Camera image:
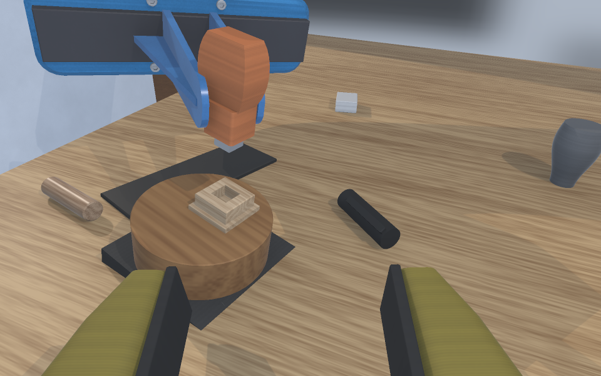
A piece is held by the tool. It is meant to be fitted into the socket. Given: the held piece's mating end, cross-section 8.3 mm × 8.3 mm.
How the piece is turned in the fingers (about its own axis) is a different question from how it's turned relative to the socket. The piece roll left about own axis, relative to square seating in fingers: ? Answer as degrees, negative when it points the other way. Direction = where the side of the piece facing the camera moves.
-30

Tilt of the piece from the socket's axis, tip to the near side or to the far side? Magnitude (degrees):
0°

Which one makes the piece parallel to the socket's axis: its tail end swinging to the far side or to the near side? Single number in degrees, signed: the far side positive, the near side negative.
0
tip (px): x=228, y=145
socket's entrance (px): x=225, y=193
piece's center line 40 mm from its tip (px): x=234, y=49
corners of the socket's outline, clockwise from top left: x=210, y=193, x=225, y=184, x=240, y=193, x=225, y=202
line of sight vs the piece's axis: 58°
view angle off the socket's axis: 52°
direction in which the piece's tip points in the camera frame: [-0.16, 0.80, 0.58]
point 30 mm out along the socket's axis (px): x=229, y=135
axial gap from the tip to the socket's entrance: 25.2 mm
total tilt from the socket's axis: 0°
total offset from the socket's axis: 0.0 mm
